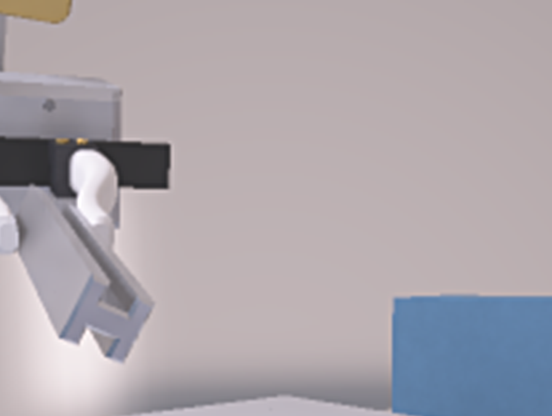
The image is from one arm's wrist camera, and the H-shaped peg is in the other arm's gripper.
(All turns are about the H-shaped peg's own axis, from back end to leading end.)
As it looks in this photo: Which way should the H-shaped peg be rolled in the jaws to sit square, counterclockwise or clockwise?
Counterclockwise

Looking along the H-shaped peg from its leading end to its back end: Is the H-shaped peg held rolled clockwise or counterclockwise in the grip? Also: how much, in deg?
26 deg clockwise

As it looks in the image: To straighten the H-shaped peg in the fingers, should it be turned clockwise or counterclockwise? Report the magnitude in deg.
26 deg counterclockwise

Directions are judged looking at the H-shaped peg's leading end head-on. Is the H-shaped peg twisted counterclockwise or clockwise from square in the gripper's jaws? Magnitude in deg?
26 deg clockwise
